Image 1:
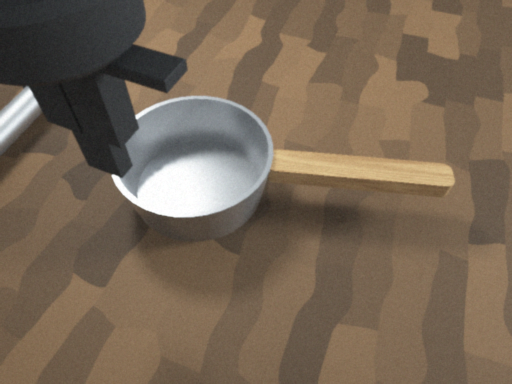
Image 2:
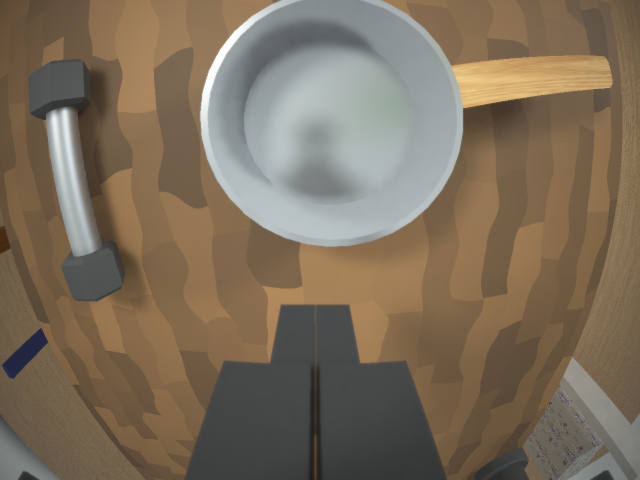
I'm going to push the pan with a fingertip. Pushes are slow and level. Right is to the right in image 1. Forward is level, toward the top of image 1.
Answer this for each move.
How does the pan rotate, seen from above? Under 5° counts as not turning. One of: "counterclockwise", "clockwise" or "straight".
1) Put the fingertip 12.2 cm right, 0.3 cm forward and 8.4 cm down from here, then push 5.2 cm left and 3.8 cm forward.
straight
